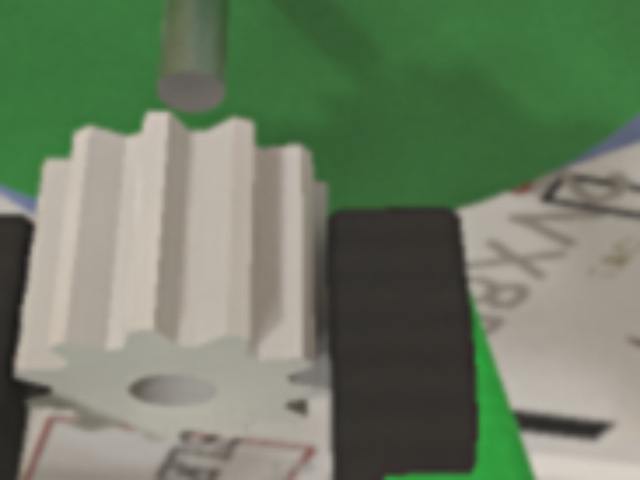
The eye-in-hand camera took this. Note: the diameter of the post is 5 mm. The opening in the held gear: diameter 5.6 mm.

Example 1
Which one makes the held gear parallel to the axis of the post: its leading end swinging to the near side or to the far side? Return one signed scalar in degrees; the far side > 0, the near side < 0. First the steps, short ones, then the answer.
Leading end at [185, 185]
10 mm back along its center line: [176, 324]
If it were straight, that would be at [176, 319]
The difference has a component of 5.0 px to the far side
At about 7.13 px/mm, that's 5.0 / 7.13 = 0.7 mm
Its back end leans asin(0.7 / 10) = 4° that way, so its leading end points to the near side
Answer: +4
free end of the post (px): [191, 92]
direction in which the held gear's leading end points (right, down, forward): [0.00, -0.78, 0.63]
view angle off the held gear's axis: 62°
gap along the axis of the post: 8.0 mm
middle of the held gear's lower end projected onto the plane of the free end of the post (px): [191, 93]
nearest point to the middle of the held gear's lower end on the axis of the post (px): [185, 184]
